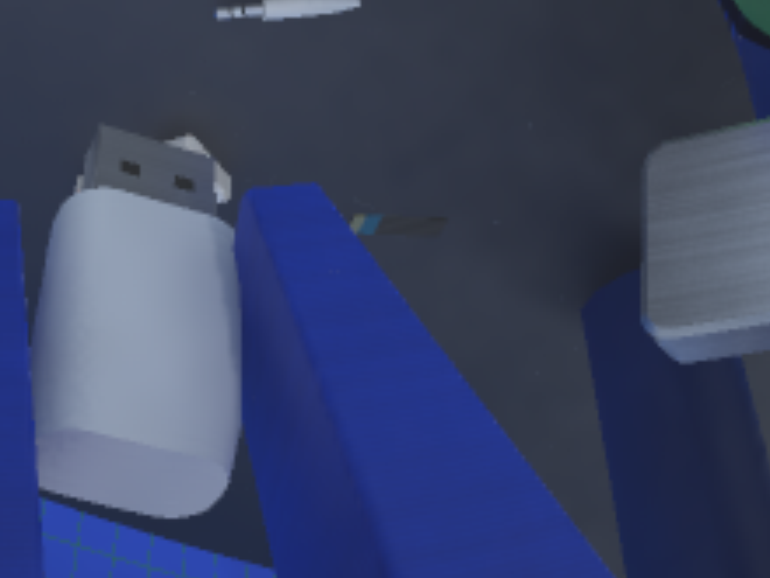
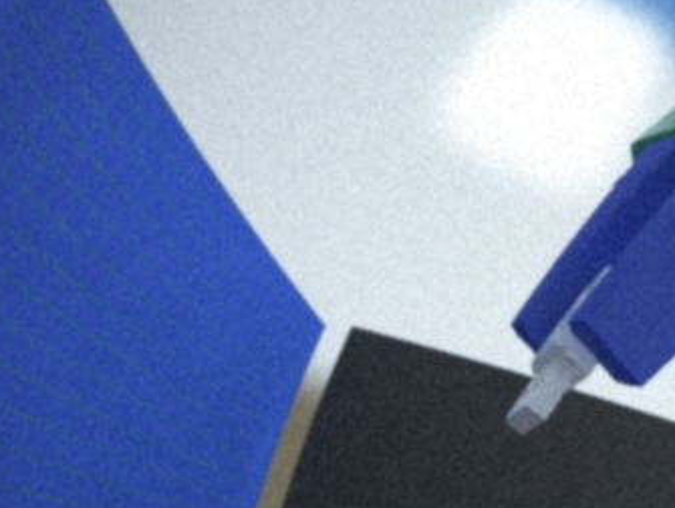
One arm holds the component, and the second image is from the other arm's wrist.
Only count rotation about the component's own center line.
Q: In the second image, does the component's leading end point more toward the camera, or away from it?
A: Toward
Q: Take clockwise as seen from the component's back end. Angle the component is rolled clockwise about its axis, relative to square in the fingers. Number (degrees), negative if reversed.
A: 16.6
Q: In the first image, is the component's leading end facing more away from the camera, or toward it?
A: Away
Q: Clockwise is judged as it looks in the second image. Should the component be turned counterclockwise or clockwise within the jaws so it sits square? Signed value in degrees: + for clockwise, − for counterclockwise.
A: 16.6
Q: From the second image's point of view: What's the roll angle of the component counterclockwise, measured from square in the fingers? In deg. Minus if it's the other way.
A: 16.6
